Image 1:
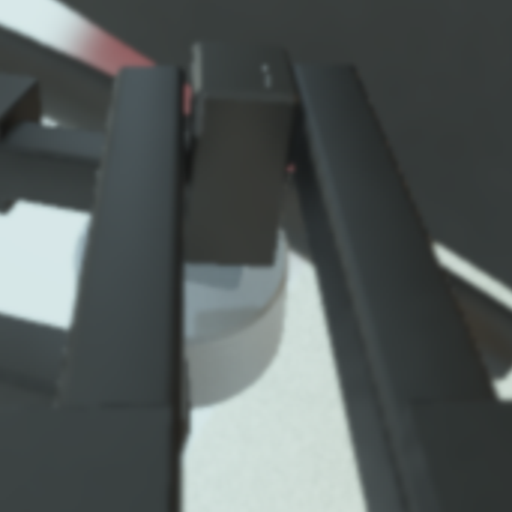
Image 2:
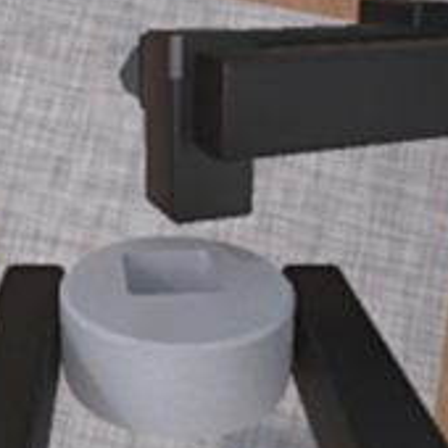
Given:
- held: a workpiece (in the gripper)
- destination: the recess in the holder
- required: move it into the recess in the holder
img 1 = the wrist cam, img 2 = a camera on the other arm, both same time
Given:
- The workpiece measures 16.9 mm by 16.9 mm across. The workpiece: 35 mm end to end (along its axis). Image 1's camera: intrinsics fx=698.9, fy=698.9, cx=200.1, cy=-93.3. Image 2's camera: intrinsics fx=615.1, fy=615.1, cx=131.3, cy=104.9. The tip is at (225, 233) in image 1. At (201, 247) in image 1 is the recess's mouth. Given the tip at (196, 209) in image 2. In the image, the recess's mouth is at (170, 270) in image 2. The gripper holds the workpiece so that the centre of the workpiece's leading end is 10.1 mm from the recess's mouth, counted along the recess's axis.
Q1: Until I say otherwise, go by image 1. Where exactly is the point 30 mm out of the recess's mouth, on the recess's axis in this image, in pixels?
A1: (206, 117)
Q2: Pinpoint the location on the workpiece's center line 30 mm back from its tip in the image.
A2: (241, 93)
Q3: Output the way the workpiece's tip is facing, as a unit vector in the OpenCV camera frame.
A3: [-0.08, 0.94, 0.32]
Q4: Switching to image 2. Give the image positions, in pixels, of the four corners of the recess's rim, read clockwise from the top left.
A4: (121, 252), (206, 249), (226, 291), (127, 295)
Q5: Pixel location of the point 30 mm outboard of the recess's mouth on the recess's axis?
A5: (171, 117)
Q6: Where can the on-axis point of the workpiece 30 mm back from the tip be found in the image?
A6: (198, 57)
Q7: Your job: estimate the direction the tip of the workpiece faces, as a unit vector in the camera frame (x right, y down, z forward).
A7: [0.01, 0.99, 0.15]
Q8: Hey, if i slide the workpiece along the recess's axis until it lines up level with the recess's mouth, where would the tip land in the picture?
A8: (196, 256)
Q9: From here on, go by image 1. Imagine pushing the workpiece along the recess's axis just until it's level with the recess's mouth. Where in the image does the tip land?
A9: (223, 276)
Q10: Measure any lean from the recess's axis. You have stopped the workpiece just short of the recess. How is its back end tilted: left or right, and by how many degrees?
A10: Right, 3.1°
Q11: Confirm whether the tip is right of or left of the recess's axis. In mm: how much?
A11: right, 4.4 mm
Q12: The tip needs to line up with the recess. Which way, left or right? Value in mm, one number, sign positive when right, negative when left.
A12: -4.4
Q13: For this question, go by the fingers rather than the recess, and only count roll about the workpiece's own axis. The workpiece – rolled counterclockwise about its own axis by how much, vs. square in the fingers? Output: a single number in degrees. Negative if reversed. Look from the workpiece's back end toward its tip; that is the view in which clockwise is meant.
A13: -0.1
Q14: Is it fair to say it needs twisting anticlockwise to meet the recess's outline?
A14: No
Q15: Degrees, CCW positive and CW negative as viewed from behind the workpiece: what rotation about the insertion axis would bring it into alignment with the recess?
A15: -13.7°
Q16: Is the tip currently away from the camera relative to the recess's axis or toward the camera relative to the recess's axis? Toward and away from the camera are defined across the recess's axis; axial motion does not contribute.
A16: toward
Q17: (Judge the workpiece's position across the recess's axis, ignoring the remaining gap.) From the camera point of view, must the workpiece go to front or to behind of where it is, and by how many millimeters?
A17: To behind, 6.8 mm
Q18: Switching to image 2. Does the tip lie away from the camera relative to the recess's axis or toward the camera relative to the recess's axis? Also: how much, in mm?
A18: away, 6.4 mm
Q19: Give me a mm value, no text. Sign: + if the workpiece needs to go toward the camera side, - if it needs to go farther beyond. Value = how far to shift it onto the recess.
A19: 6.4
